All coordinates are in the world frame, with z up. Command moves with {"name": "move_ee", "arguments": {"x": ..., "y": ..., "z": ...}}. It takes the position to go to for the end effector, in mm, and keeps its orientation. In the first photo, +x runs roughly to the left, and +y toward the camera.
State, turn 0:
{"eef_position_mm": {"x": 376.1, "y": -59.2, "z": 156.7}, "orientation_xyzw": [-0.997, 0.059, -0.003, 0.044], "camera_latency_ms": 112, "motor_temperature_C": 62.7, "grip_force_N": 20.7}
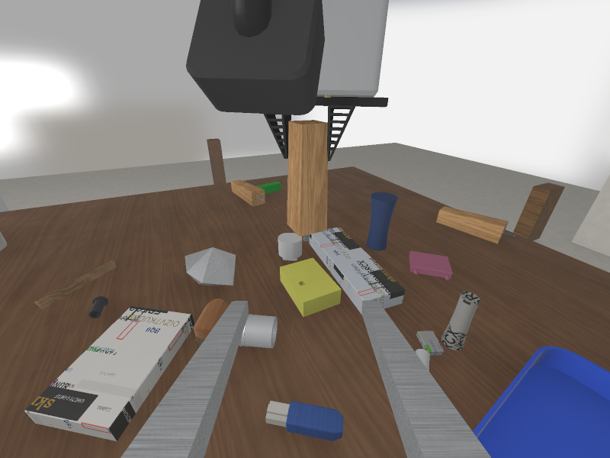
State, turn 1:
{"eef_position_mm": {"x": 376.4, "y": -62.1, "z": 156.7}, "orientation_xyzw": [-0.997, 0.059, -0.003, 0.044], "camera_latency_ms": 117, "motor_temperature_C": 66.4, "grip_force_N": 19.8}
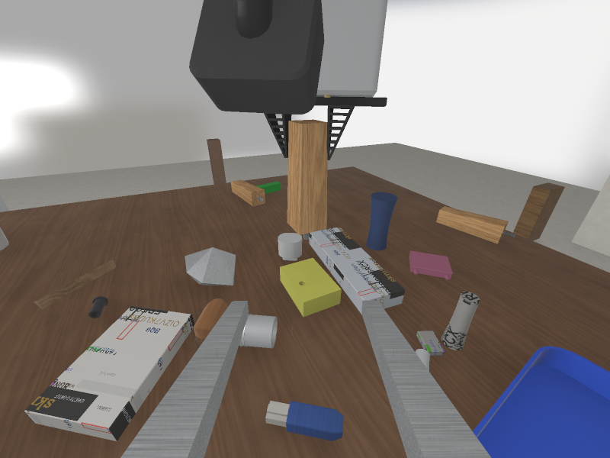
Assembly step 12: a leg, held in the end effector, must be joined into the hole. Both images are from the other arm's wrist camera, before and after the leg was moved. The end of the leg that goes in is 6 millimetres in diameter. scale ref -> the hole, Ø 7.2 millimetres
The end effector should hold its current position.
{"name": "move_ee", "arguments": {"x": 376.4, "y": -62.1, "z": 156.7}}
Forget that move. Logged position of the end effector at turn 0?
{"x": 376.1, "y": -59.2, "z": 156.7}
